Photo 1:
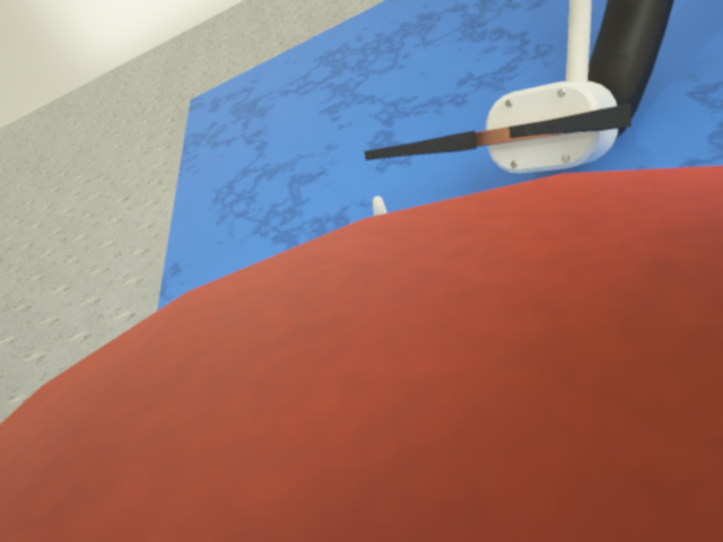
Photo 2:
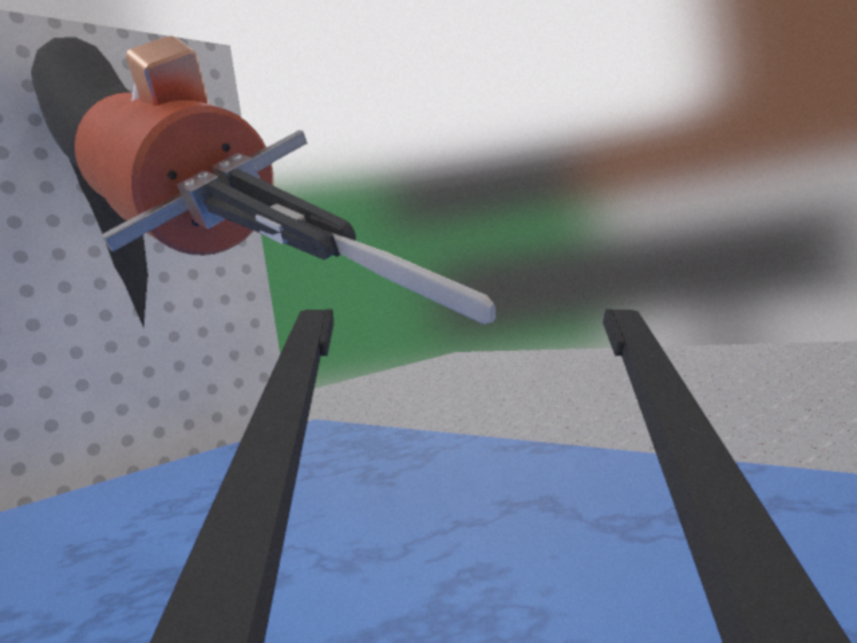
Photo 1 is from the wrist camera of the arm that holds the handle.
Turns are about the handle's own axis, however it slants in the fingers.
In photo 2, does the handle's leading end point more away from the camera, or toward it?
Toward
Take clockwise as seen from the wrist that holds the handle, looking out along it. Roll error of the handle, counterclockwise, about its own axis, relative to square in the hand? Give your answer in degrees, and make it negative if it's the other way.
8
